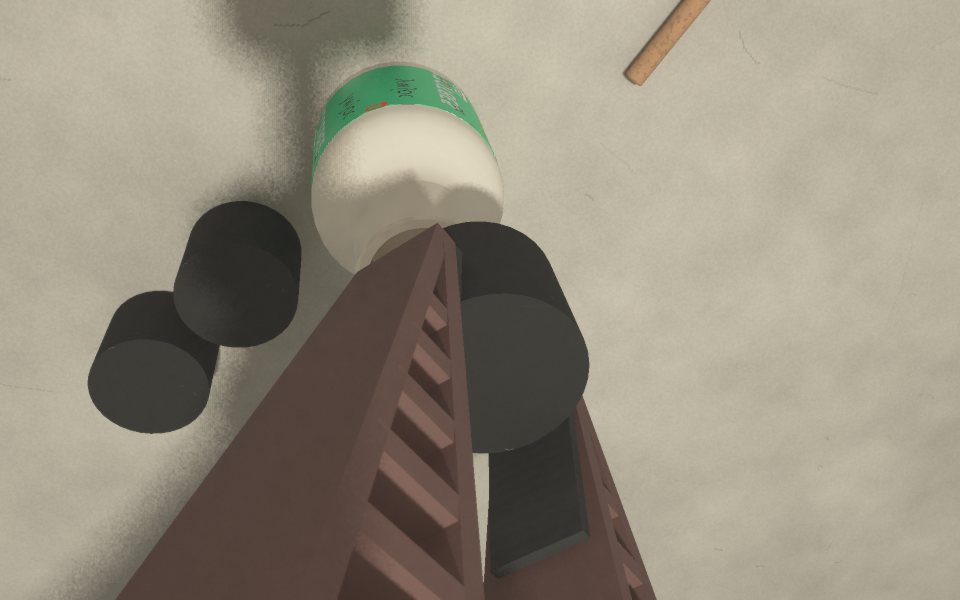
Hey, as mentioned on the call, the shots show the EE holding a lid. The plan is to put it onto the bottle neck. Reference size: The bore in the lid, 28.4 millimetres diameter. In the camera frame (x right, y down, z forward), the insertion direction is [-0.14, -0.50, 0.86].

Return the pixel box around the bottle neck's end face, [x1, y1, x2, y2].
[358, 219, 484, 330]
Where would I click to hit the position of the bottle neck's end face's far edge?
(434, 328)
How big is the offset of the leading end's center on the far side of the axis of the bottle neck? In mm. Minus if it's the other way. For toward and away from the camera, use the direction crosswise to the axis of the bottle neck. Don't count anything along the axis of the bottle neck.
-0.6
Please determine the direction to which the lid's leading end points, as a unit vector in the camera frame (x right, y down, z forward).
[-0.14, -0.50, 0.86]
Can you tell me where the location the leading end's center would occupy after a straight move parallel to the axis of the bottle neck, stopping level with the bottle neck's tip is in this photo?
(464, 265)
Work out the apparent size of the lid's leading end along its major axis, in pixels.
167
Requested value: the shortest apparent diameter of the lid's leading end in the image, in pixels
143
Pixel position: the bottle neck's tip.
(422, 276)
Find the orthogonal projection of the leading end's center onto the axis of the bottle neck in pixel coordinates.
(427, 309)
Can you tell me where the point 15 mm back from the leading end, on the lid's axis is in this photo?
(484, 339)
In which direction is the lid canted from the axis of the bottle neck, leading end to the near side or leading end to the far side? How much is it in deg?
0.0 degrees
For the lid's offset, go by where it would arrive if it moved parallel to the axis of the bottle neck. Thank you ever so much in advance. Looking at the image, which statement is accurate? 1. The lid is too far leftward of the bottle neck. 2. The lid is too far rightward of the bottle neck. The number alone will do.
2
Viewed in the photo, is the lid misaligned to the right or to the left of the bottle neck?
Right
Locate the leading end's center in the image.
(472, 296)
